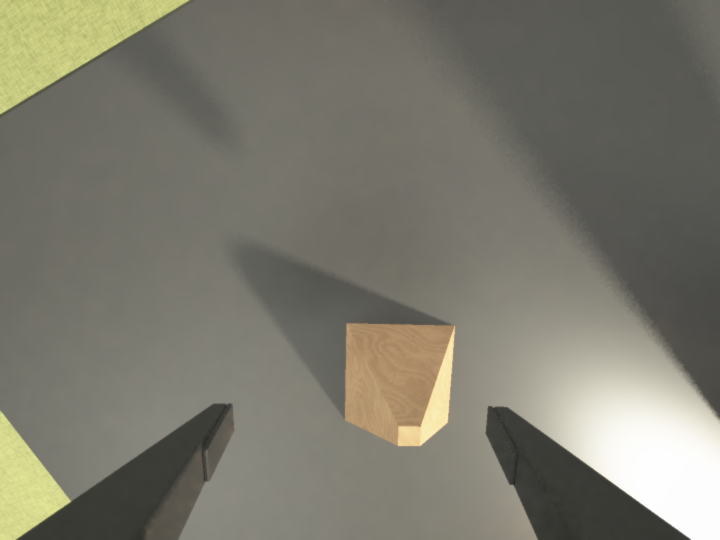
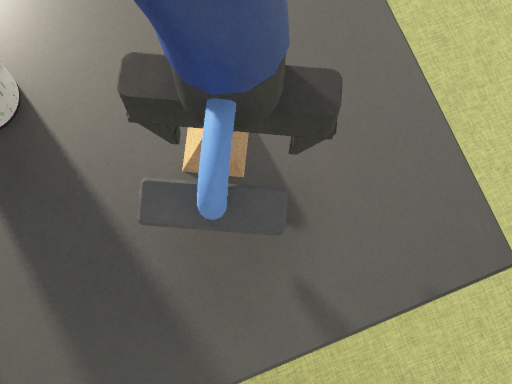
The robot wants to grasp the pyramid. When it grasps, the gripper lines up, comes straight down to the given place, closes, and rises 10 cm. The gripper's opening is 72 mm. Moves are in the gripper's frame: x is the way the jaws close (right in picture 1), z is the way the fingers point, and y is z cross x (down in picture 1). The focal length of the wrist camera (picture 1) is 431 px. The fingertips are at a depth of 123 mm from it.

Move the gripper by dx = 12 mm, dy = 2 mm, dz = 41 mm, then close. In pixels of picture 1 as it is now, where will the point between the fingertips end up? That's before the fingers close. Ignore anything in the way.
(393, 361)

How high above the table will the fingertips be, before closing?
19 mm

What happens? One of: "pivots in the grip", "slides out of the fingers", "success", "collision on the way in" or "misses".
success

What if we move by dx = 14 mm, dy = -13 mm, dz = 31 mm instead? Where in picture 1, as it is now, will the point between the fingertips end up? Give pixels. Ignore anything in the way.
(401, 333)

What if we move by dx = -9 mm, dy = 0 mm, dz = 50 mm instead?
(338, 346)

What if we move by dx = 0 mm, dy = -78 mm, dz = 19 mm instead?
(362, 138)

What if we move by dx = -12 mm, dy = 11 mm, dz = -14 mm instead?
(311, 485)

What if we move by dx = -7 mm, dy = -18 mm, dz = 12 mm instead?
(336, 341)

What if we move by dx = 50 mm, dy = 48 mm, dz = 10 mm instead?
(508, 532)

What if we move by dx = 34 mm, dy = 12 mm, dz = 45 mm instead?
(446, 382)
